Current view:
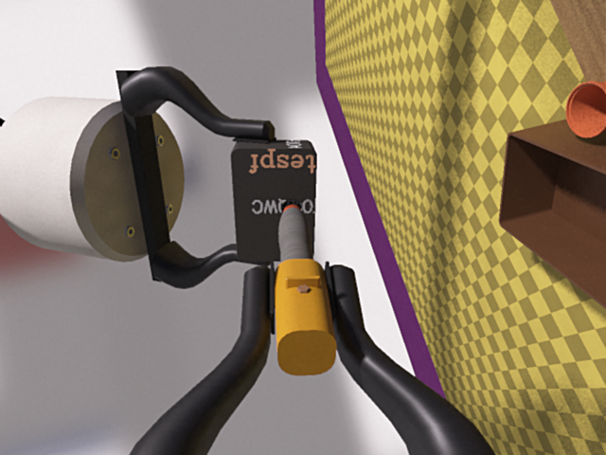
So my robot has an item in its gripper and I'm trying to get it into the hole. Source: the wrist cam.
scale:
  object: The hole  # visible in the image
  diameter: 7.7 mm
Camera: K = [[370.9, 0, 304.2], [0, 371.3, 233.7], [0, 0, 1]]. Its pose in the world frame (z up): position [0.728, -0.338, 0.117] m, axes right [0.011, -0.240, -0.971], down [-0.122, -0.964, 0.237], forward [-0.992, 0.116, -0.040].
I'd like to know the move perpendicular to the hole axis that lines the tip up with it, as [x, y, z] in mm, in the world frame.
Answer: [-0.1, -0.1, 0.0]
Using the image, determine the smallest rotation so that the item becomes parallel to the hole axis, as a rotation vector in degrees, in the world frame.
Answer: [0, 0, 0]
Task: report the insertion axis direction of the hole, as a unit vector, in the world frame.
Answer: [-0.85, 0.52, -0.07]
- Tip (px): (292, 213)
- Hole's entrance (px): (291, 208)
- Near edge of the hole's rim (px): (290, 199)
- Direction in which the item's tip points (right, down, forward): [-0.07, -0.42, 0.91]
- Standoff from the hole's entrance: 0.51 cm
